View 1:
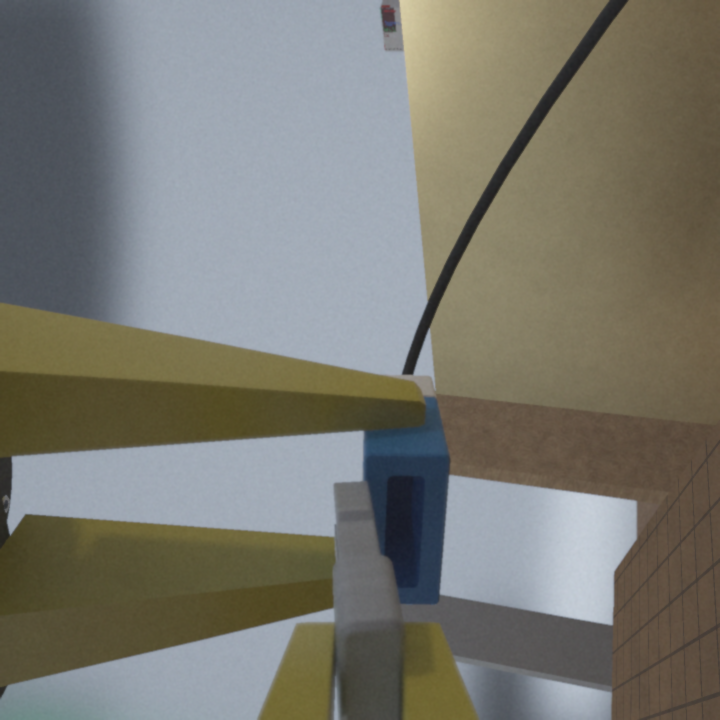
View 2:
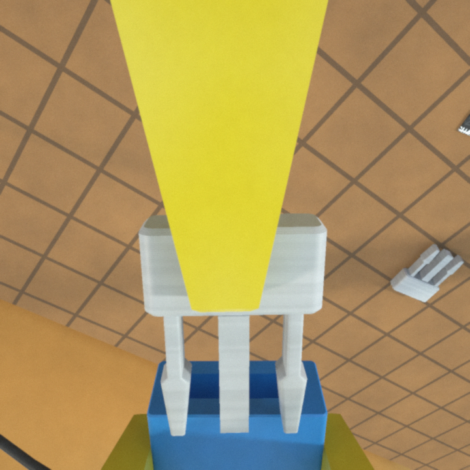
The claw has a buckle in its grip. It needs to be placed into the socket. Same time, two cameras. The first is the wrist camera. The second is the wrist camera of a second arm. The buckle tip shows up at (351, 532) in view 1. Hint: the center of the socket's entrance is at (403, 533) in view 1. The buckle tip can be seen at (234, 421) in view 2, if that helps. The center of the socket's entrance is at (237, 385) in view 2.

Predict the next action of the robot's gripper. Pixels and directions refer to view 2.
Tilt the buckle's back end 5.5 deg towards the camera, pivoting on its leading end. Move the buckle 0.7 mm right and 11.8 mm away from the camera. Then push it straight in.
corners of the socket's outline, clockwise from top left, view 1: (387, 475), (425, 476), (418, 588), (382, 587)
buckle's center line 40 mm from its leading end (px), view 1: (368, 676)
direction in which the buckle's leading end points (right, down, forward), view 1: [-0.09, -0.38, 0.92]
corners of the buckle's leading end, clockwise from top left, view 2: (174, 410), (292, 408), (298, 433), (170, 435)
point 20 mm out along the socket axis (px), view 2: (236, 317)
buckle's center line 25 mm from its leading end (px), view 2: (233, 320)
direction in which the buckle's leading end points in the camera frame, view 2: [0.00, 0.95, 0.32]
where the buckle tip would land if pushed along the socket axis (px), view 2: (234, 424)
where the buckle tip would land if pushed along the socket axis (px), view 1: (351, 530)
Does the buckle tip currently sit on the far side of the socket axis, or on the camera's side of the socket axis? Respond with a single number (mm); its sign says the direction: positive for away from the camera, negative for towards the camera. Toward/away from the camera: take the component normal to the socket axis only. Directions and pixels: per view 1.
-1.2
